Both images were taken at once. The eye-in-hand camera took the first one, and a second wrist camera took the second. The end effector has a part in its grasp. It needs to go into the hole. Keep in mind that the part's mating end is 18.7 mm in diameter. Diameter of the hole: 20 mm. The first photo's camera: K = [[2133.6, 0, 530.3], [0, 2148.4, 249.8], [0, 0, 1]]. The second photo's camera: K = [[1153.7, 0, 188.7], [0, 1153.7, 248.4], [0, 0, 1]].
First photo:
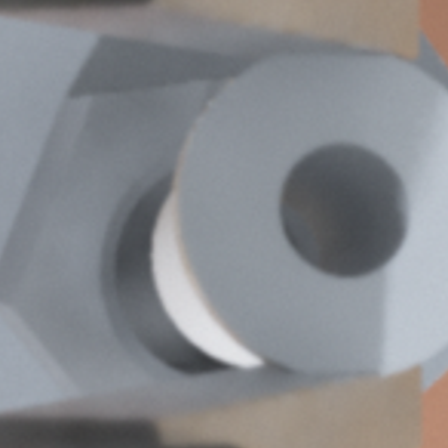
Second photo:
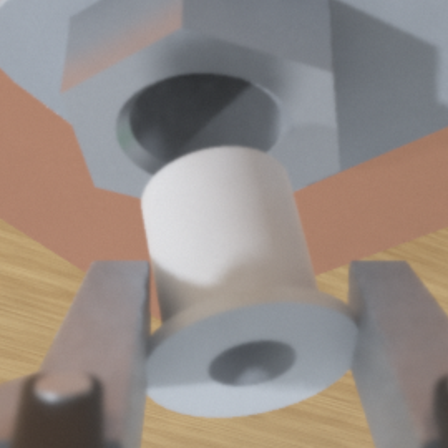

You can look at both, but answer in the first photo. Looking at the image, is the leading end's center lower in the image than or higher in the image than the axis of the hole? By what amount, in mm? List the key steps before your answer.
Leading end at [261, 257], hole at [229, 270]
Gap along the axis ≈ 9.9 mm
Pushed straight in, it lands at [229, 252]
Its miss has a component of 17.7 px toward the top of the picture
Scale that way ≈ 11.28 px/mm
Offset = 17.7 / 11.28 = 1.6 mm
=> Higher, 1.6 mm
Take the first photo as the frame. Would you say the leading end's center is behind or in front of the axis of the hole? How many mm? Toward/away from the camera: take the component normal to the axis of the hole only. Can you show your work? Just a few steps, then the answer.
The first photo: leading end at [261, 257], hole at [229, 270]
The second photo: leading end at [215, 196], hole at [205, 133]
Let g be the gap along the axis, d the offset away from the first photo's camera, and s the offset downward in the first photo
s ≈ -1.6 mm
In the first photo it looks 2.4 mm out along the axis: 0.28 g + 0.96 d + 0.01 s = 2.4
In the second photo it looks 7.7 mm out along the axis: 0.77 g + 0.62 d - 0.11 s = 7.7
Solving: g = 10.1 mm, d = -0.4 mm
=> In front, 0.4 mm
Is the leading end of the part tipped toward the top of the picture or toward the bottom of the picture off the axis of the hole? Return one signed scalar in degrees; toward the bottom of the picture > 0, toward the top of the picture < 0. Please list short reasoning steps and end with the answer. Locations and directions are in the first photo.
Leading end at [261, 257]
20 mm back along its center line: [329, 219]
If it were straight, that would be at [337, 270]
The difference has a component of 48.9 px toward the top of the picture
At about 13.16 px/mm, that's 48.9 / 13.16 = 3.7 mm
Its back end leans asin(3.7 / 20) = 11° that way, so its leading end points toward the bottom of the picture
=> +11
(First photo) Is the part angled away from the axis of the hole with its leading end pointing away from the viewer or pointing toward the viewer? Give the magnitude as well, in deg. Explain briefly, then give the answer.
Leading end at [261, 257]
20 mm back along its center line: [329, 219]
If it were straight, that would be at [337, 270]
The difference has a component of 15.6 px toward the viewer
At about 12.45 px/mm, that's 15.6 / 12.45 = 1.3 mm
Its back end leans asin(1.3 / 20) = 4° that way, so its leading end points away from the viewer
=> Away, 4°
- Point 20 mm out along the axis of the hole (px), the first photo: [297, 283]
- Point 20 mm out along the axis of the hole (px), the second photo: [200, 263]
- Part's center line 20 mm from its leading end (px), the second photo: [245, 332]
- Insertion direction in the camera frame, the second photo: [0.04, -0.83, 0.55]
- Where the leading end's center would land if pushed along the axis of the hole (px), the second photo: [217, 134]
